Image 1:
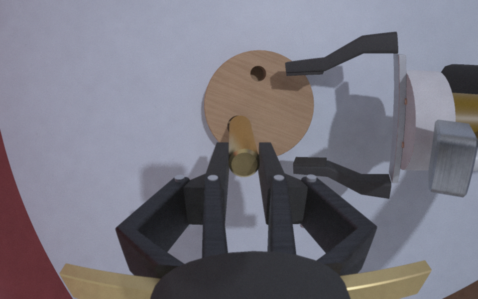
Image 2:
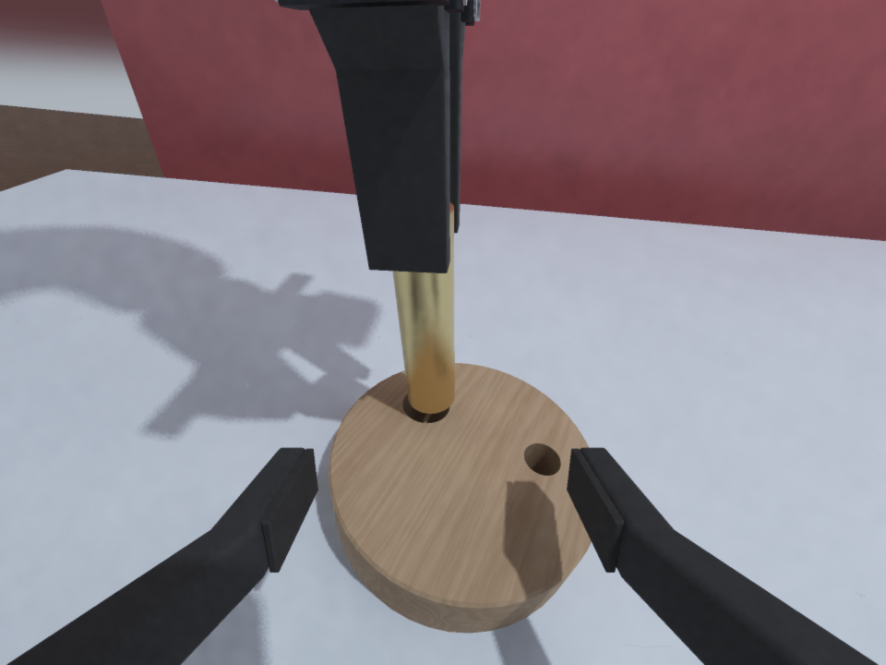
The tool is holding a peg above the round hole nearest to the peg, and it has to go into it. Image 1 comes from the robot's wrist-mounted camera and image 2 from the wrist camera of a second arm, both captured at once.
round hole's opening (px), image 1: [238, 126]
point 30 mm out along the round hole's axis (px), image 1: [238, 133]
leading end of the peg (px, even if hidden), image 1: [240, 125]
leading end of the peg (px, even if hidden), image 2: [431, 398]
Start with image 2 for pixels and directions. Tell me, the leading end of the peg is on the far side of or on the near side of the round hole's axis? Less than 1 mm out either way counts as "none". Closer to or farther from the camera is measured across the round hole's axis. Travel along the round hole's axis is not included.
near side
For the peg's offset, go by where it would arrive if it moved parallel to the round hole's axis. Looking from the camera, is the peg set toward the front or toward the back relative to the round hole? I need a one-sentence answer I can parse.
It is set toward the front.
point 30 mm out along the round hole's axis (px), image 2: [431, 350]
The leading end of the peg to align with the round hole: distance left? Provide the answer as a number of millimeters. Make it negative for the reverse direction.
1.9
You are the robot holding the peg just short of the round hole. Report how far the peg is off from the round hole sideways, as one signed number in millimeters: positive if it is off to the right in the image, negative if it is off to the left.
+1.9 mm
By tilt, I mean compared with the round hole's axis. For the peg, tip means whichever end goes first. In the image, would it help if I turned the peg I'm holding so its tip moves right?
No
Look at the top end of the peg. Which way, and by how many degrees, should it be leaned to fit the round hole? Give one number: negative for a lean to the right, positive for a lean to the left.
-6.5°
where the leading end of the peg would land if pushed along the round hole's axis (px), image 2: [430, 408]
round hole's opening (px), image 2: [426, 404]
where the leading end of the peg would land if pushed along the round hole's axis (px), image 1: [240, 124]
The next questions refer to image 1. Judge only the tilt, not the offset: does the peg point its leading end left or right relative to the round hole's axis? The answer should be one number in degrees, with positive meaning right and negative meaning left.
-1.6
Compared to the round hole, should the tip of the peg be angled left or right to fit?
Right.
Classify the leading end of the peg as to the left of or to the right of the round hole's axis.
right
